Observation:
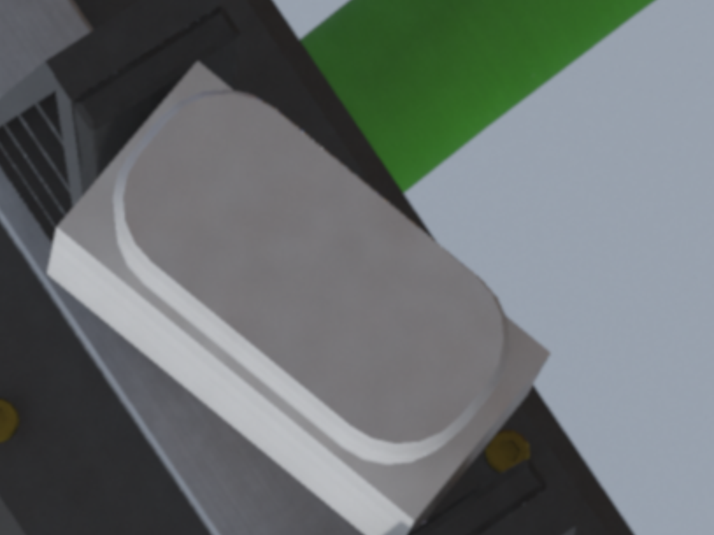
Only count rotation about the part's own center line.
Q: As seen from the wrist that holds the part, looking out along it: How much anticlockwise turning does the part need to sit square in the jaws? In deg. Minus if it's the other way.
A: 17
